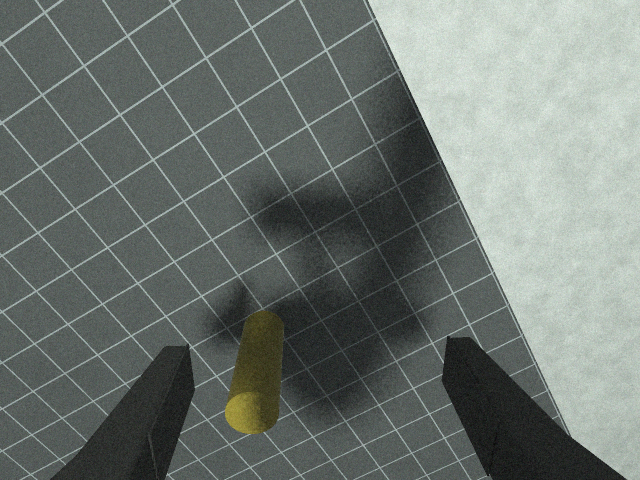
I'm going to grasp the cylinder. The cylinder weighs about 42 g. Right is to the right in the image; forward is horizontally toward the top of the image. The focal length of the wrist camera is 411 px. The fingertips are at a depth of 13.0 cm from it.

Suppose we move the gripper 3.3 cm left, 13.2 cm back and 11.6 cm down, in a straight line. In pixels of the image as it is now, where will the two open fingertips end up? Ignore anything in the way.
(205, 419) and (321, 414)

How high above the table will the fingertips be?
2.1 cm

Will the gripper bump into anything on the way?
No.

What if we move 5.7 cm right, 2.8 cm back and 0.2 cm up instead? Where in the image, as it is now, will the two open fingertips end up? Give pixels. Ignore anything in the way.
(369, 434) and (599, 424)

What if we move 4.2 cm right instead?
(324, 362) and (569, 354)
